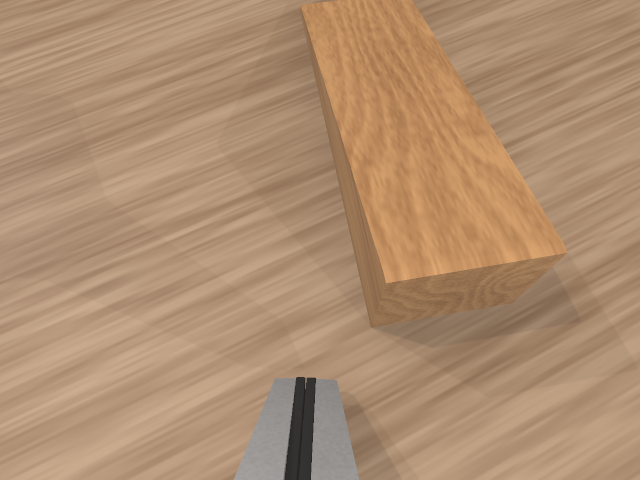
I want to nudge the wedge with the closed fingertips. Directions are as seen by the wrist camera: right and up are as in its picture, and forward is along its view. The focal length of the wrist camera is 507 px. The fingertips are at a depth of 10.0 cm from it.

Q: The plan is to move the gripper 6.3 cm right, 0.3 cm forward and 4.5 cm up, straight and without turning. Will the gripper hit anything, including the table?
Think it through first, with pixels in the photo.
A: Path of the gripper's tip: (305, 388) to (618, 165)
Height above the table: 0.6 cm to 2.3 cm
After 2.4 cm, a finger hits the wedge at (378, 308).
Answer: Yes.
